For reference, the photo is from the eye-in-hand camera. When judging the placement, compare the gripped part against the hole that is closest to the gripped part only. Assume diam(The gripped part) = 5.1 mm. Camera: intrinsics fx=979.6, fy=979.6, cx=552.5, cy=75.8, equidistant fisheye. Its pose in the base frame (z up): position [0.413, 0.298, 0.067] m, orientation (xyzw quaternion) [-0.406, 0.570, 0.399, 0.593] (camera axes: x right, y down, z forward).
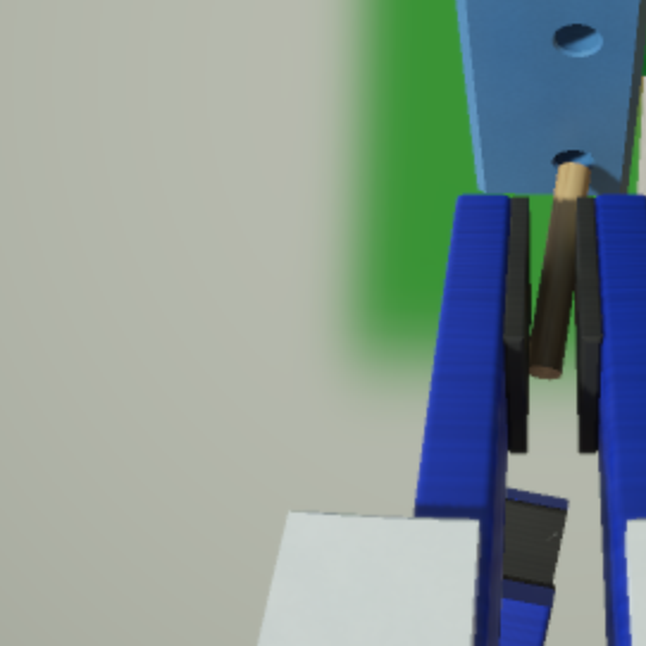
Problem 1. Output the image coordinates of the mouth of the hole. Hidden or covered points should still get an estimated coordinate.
(573, 162)
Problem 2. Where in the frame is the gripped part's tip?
(574, 171)
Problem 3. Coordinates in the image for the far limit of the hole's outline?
(573, 172)
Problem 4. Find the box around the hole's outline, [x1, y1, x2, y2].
[555, 152, 592, 172]
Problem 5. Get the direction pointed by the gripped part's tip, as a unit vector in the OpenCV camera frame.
[0.14, -0.78, 0.60]
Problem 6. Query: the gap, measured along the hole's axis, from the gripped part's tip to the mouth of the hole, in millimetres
1.7
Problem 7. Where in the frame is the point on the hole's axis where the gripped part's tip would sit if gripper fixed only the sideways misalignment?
(573, 171)
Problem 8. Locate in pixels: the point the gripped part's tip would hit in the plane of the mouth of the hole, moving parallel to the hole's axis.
(574, 162)
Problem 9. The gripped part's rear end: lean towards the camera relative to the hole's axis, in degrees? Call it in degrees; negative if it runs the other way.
0
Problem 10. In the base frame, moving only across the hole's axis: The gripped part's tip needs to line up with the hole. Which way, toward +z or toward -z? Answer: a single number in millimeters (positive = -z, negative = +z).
-0.1
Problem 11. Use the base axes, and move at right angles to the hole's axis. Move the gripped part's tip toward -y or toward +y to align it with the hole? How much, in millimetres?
0.1 mm -y
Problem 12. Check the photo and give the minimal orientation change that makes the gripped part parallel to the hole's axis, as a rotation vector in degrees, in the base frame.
[2, -6, 0]
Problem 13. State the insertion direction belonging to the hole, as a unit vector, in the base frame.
[0.96, 0.30, 0.00]
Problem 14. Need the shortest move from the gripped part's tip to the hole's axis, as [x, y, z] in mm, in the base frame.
[0.0, -0.1, 0.1]
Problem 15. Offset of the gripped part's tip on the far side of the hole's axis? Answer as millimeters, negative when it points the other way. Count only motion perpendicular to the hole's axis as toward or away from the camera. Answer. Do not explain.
0.1
